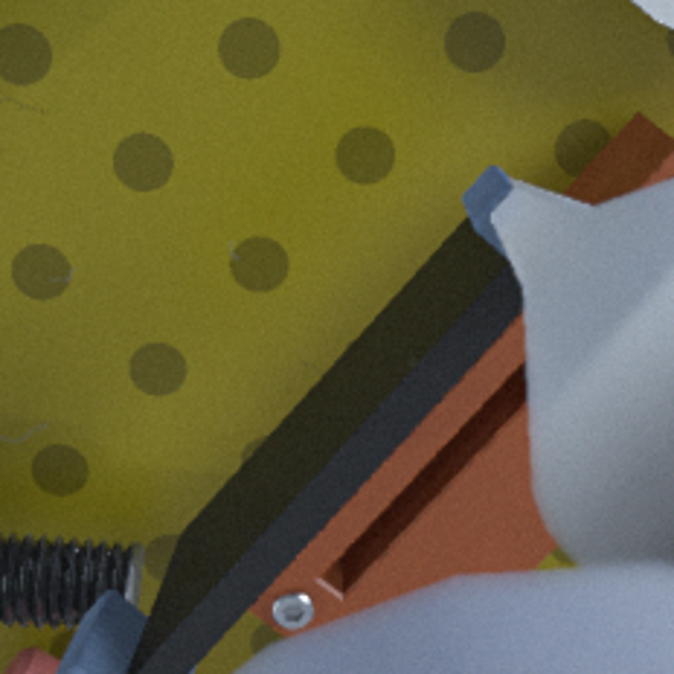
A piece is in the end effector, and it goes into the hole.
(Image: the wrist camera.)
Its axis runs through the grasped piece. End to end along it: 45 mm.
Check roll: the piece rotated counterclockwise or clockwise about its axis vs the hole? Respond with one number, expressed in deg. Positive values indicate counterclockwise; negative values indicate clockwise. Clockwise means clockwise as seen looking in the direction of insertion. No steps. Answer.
-1
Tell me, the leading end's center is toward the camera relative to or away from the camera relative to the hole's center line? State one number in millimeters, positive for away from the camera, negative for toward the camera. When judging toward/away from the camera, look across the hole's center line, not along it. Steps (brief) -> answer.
Leading end at (339, 380), hole at (465, 446)
Gap along the axis ≈ 14.7 mm
Pushed straight in, it lands at (337, 343)
Its miss has a component of 122.6 px toward the camera
Scale that way ≈ 5.87 px/mm
Offset = 122.6 / 5.87 = 20.9 mm
=> -20.9
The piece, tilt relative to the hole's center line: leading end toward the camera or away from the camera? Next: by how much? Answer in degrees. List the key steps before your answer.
If it were straight, the piece would be seen about 23° from end-on
It's seen about 16° from end-on
Its rear end leans 23 - 16 = 7° toward the camera, so its leading end points away from the camera
=> Away, 7 degrees
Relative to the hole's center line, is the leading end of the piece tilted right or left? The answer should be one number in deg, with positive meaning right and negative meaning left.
2
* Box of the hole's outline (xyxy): [319, 286, 618, 597]
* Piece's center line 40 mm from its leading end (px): (327, 479)
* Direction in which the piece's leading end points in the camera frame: [0.00, -0.15, 0.99]
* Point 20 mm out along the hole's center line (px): (481, 507)
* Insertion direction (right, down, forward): [-0.05, -0.26, 0.96]
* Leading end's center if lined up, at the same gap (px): (476, 489)
